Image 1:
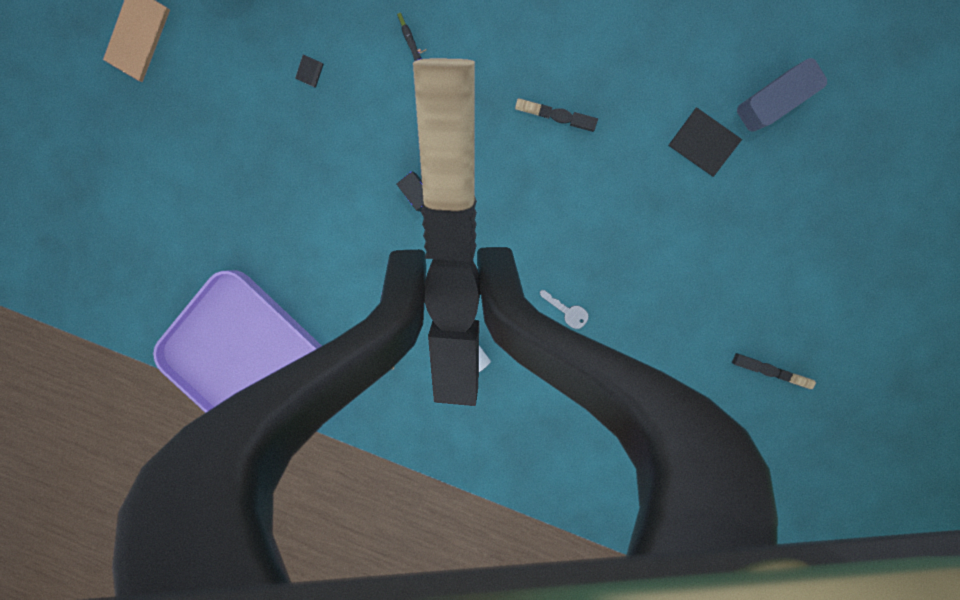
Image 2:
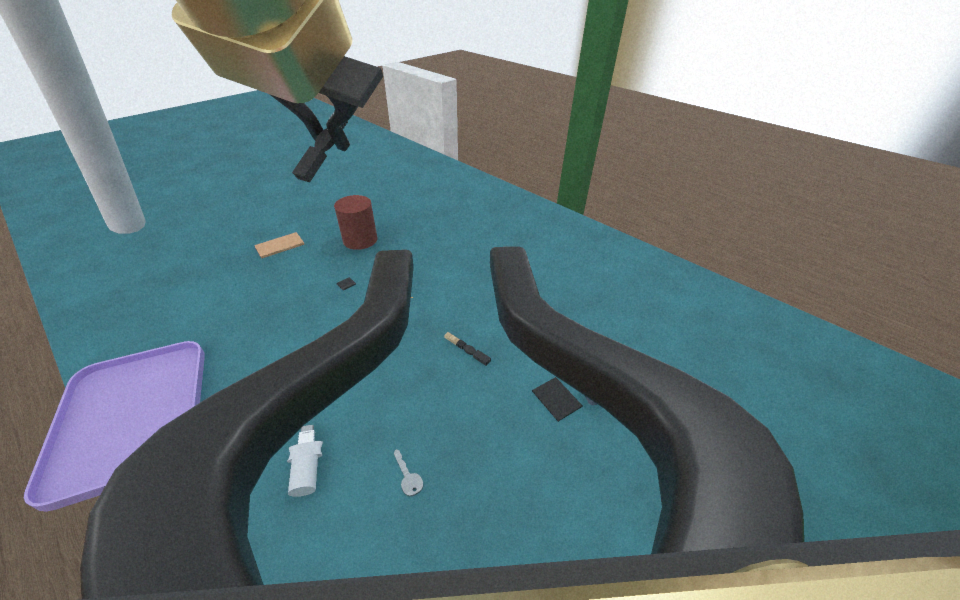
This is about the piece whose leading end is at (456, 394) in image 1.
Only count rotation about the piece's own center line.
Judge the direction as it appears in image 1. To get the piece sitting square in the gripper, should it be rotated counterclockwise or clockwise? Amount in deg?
Counterclockwise, 10 degrees
